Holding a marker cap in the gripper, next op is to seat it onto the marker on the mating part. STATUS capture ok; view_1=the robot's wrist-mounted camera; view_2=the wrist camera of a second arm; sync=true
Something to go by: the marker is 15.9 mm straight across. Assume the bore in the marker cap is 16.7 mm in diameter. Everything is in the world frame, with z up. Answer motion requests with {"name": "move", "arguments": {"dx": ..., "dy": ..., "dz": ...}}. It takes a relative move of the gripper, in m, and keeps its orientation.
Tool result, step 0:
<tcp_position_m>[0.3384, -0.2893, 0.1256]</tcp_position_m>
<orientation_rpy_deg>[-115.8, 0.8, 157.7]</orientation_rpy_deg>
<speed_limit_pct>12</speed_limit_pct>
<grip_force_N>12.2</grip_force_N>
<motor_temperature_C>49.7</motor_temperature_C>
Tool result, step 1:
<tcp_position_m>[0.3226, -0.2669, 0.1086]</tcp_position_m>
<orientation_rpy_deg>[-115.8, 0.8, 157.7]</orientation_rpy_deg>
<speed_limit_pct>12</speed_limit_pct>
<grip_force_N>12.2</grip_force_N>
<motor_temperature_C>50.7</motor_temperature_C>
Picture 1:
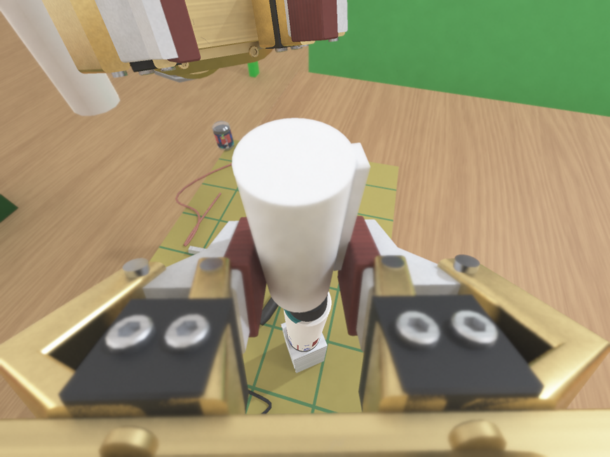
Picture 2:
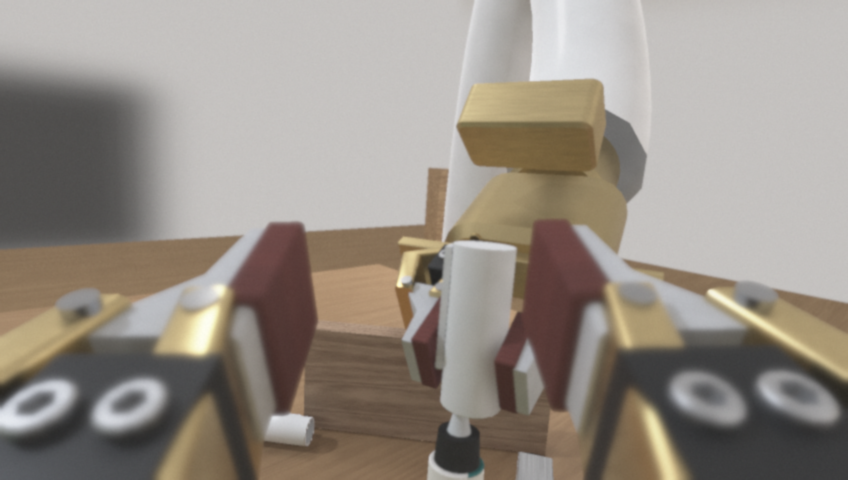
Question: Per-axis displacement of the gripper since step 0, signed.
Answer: [-0.0158, 0.0224, -0.0170]
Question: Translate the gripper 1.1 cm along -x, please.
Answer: {"name": "move", "arguments": {"dx": -0.0110, "dy": 0.0000, "dz": 0.0000}}
